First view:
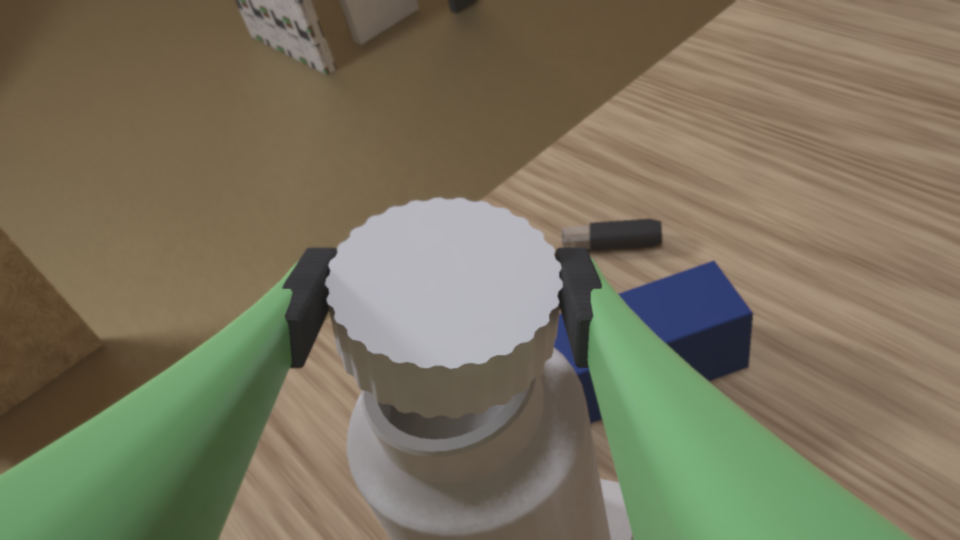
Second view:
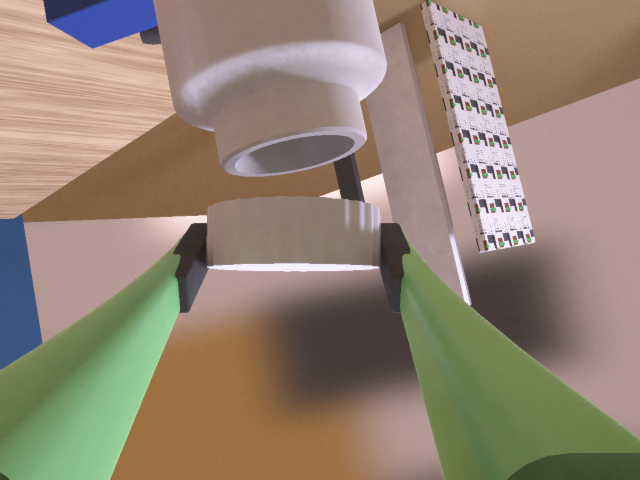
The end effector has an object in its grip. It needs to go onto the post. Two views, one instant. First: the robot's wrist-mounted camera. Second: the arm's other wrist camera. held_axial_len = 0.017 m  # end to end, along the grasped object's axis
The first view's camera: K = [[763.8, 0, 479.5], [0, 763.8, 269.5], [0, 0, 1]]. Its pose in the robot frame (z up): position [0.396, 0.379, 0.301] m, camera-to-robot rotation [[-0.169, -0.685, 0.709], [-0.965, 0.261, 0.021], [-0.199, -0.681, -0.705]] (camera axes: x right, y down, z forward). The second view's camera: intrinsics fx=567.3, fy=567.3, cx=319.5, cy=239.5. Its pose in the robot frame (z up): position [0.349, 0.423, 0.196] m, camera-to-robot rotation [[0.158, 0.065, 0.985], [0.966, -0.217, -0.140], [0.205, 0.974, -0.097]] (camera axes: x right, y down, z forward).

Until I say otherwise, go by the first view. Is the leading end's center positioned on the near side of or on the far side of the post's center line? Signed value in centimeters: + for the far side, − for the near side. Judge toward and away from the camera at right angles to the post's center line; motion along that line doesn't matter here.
0.11

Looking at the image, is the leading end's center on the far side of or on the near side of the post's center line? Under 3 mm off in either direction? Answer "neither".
neither

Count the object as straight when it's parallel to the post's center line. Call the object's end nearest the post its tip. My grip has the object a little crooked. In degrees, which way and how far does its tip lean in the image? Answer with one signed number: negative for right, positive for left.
11°

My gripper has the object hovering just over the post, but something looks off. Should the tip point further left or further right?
Further right.

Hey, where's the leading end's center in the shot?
(446, 325)

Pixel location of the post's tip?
(446, 374)

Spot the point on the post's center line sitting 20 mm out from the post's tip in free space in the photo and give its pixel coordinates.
(426, 323)

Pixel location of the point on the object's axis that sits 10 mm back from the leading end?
(445, 296)

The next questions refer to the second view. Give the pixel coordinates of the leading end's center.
(294, 210)

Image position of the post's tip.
(295, 155)

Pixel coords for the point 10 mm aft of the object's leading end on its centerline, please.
(294, 244)

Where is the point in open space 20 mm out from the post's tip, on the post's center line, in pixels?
(308, 221)

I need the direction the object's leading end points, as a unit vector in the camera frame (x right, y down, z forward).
[0.00, -1.00, 0.09]

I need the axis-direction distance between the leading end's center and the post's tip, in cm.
1.57

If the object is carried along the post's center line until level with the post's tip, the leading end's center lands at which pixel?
(283, 160)

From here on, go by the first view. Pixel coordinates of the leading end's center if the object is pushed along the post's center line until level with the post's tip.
(461, 365)
